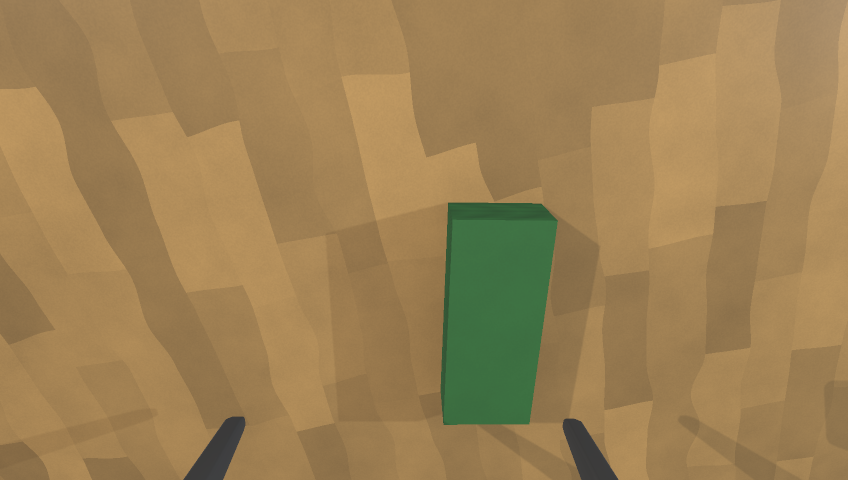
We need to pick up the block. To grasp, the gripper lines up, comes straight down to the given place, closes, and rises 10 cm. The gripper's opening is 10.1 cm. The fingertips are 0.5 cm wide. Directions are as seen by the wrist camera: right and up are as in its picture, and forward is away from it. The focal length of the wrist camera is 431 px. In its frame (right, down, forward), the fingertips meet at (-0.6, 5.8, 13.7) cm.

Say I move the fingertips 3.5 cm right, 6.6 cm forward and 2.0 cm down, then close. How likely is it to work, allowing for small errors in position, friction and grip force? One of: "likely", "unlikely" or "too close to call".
likely

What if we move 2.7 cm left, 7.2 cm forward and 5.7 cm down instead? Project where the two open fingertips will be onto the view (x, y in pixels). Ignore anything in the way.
(250, 476) and (459, 477)

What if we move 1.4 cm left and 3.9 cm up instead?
(199, 297) and (518, 302)

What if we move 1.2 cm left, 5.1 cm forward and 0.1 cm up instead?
(267, 369) and (499, 371)

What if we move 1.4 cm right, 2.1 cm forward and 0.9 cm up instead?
(308, 371) and (584, 374)

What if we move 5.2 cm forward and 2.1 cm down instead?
(294, 420) and (525, 421)
